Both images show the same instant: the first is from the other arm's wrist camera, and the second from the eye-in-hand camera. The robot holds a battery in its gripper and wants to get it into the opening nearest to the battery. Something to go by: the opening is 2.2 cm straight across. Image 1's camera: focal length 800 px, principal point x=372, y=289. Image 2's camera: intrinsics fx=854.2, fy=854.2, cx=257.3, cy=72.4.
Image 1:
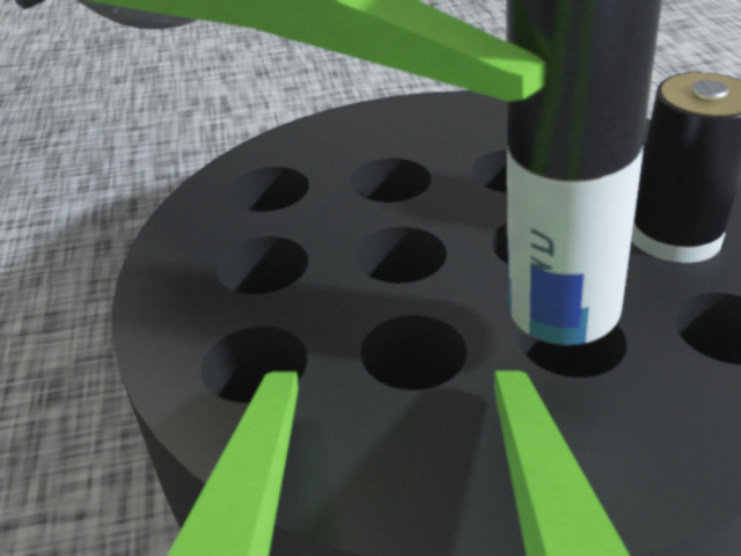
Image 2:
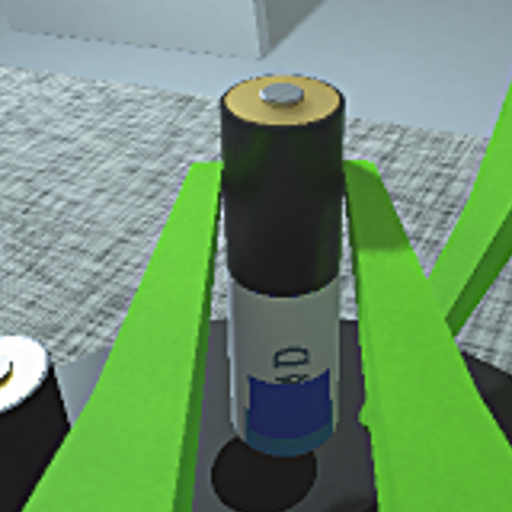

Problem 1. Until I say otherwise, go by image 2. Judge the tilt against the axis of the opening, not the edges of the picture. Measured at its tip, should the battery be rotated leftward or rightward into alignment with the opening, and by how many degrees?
Rightward, 6.0°

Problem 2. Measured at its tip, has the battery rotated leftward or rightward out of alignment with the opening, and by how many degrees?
Leftward, 6.0°

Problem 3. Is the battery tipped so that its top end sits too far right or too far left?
right

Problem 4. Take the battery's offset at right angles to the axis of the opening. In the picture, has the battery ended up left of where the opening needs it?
No

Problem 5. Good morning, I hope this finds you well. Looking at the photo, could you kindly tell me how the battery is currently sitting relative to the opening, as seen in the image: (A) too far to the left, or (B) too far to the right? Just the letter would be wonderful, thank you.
B
